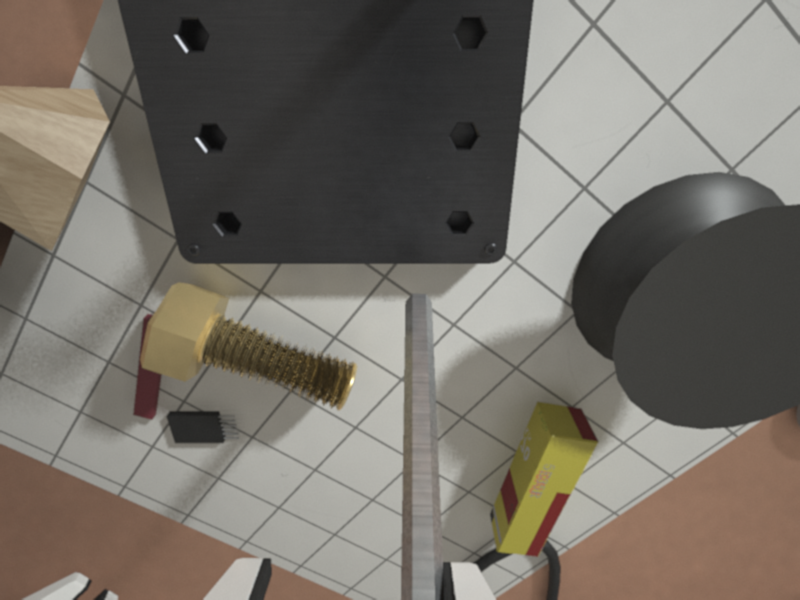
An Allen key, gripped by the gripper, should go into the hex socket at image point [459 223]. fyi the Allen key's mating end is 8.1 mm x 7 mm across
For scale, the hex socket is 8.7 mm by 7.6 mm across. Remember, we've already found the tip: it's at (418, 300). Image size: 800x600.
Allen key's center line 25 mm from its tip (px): (419, 368)
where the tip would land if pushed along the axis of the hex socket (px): (416, 271)

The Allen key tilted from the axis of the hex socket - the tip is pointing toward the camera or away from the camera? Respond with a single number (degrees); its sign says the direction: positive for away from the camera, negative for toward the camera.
-18

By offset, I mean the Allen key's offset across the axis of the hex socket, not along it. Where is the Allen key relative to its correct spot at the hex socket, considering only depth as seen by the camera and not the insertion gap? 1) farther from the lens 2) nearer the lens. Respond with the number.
1

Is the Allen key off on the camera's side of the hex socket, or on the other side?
the other side
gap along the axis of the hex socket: 22 mm
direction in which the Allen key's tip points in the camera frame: [0.02, -0.72, 0.70]
